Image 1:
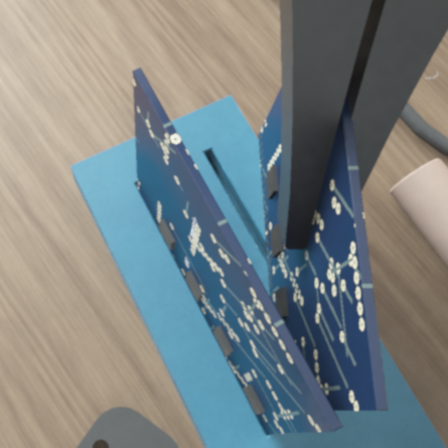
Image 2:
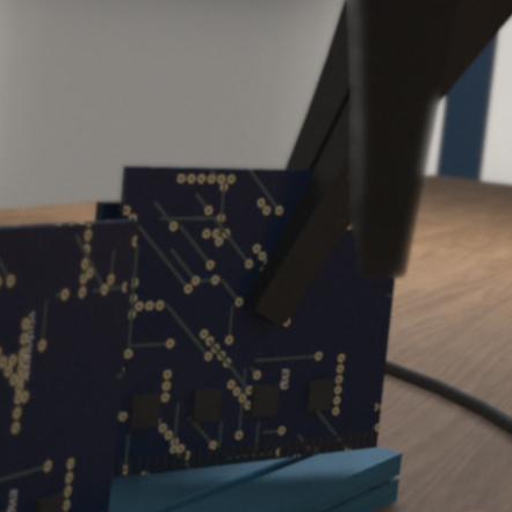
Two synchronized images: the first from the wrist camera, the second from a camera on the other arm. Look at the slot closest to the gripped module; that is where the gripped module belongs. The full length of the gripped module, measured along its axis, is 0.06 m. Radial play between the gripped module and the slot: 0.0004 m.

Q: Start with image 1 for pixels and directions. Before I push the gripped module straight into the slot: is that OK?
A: No. Tilt the gripped module's tail end 2° toward the top of the picture, pivoting on its leading end. Roll it 25° counterclockwise, as seen from its tail end. Move the gripped module 1.2 mm right and 0.8 mm toward the top of the picture. Then push it straight in.
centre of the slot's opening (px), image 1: [272, 263]
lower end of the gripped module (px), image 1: [270, 263]
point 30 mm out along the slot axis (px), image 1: [300, 225]
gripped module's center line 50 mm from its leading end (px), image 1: [334, 197]
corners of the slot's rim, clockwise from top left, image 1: [204, 153], [212, 150], [350, 388], [341, 392]
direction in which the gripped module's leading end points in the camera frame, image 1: [-0.02, 0.31, 0.95]
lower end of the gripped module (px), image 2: [245, 461]
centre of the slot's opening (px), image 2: [250, 476]
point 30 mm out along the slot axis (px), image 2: [267, 330]
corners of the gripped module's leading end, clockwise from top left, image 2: [103, 476], [367, 446], [372, 448], [107, 479]
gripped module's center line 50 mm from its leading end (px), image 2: [269, 218]
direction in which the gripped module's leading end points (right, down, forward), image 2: [-0.08, 0.99, 0.12]
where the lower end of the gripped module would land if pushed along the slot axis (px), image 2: [244, 474]
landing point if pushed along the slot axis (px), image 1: [268, 266]
